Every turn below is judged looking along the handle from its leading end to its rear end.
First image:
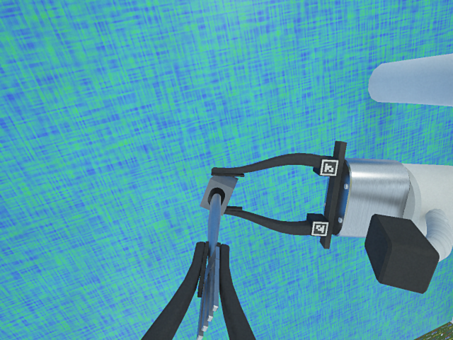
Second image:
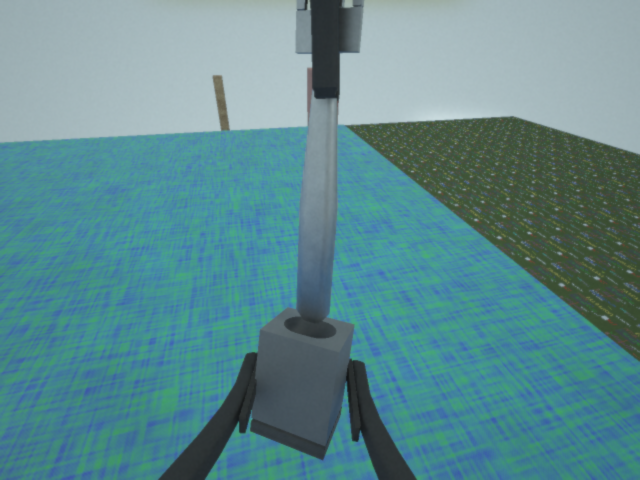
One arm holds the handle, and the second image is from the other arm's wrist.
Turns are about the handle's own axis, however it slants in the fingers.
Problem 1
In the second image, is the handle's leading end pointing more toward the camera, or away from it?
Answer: away
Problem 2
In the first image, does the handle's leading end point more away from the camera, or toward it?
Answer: away
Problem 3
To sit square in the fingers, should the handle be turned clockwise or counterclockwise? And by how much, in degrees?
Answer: clockwise, 16.3°
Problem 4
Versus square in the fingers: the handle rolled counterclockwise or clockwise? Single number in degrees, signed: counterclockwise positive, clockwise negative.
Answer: +16.3
